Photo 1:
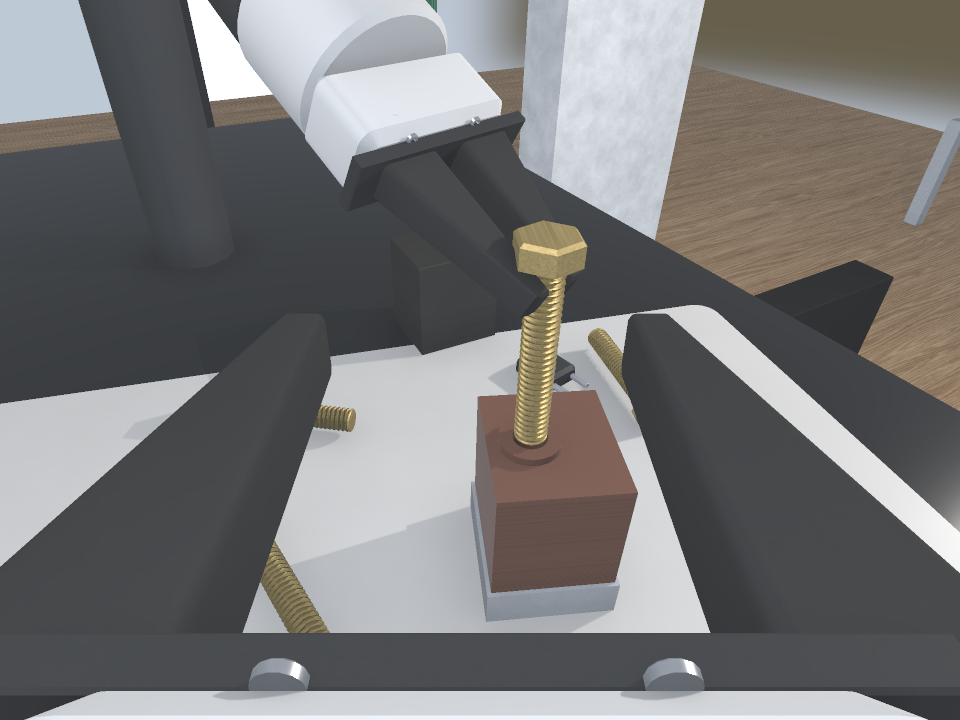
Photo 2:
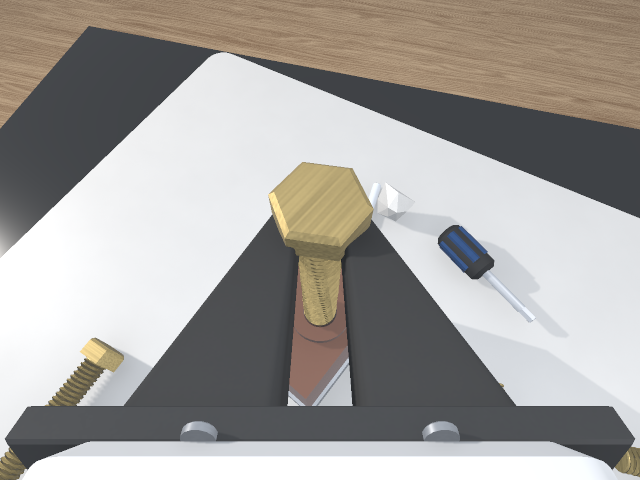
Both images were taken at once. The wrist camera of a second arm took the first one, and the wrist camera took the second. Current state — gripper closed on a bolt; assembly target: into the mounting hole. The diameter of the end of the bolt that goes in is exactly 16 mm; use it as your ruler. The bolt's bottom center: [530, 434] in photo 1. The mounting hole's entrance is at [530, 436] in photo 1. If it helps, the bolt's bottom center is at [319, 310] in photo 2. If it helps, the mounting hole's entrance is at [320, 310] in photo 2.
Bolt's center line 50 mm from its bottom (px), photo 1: [539, 346]
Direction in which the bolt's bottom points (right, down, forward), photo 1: [-0.02, 0.80, 0.60]
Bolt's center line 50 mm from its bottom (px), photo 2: [320, 271]
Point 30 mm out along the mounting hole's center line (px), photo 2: [320, 290]
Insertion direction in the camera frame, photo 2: [0.00, 0.46, 0.89]
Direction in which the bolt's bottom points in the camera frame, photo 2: [0.00, 0.46, 0.89]
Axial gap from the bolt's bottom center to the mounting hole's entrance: 1.1 mm
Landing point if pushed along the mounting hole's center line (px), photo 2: [319, 311]
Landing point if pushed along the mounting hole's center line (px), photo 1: [530, 436]
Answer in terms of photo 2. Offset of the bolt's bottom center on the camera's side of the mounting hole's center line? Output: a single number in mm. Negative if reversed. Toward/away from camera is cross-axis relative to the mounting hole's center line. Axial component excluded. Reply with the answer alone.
+0.2
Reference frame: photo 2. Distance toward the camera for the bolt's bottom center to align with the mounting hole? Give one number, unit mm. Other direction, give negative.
-0.2
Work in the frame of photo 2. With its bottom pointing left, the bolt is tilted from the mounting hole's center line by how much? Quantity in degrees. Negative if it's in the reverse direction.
0
